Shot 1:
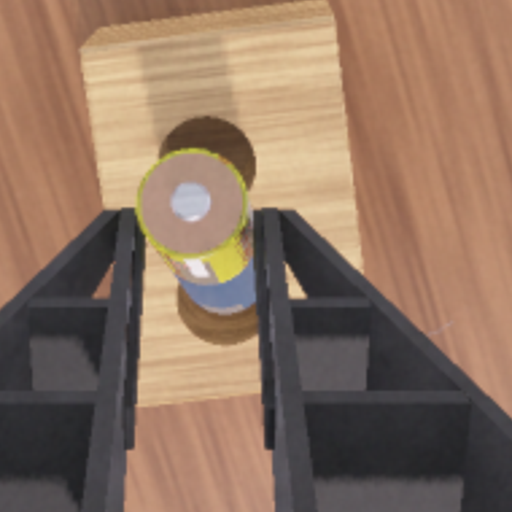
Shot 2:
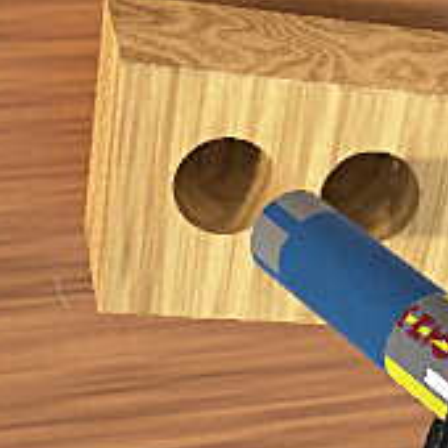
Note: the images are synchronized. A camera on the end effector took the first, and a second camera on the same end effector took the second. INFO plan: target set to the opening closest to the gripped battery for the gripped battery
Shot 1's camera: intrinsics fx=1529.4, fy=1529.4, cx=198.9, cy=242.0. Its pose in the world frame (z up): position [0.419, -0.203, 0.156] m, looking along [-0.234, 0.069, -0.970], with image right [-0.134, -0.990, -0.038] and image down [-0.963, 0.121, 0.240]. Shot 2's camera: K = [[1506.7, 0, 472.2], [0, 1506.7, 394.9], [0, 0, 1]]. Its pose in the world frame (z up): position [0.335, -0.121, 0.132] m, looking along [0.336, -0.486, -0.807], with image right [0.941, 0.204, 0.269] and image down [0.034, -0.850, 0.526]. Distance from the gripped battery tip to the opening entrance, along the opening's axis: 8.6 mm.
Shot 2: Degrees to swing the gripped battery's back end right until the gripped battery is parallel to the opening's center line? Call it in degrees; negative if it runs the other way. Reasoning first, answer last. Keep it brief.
Tip at [287, 230]
20 mm back along its center line: [390, 311]
If it were straight, that would be at [320, 315]
The difference has a component of 68.3 px right
At about 9.56 px/mm, that's 68.3 / 9.56 = 7.1 mm
Its back end leans asin(7.1 / 20) = 21° that way, so its tip points left
=> -21

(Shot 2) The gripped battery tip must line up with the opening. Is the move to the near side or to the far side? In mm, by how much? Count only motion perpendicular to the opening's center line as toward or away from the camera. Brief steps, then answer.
Shot 2: tip at [287, 230], opening at [226, 187]
Shot 1: tip at [225, 271], opening at [224, 299]
Let g be the gap along the axis, d the offset away from shot 2's camera, and s the offset to the right in shot 2
s ≈ 4.9 mm
In shot 2 it looks 6.7 mm out along the axis: 0.43 g + 0.9 d - 0.03 s = 6.7
In shot 1 it looks -3.4 mm out along the axis: 0.28 g - 0.58 d - 0.76 s = -3.4
Solving: g = 8.5 mm, d = 3.5 mm
=> 3.5 mm to the near side

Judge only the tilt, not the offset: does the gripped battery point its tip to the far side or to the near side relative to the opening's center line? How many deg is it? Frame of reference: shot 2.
11° to the near side

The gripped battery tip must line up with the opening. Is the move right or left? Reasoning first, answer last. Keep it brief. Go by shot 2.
Tip at [287, 230], opening at [226, 187]
Gap along the axis ≈ 8.6 mm
Pushed straight in, it lands at [275, 198]
Its miss has a component of 41.9 px right
Scale that way ≈ 8.52 px/mm
Offset = 41.9 / 8.52 = 4.9 mm
=> Left
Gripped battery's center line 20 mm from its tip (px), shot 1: [212, 244]
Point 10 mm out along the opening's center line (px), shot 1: [223, 322]
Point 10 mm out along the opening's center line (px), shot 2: [238, 224]
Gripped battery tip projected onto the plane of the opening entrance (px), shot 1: [226, 253]
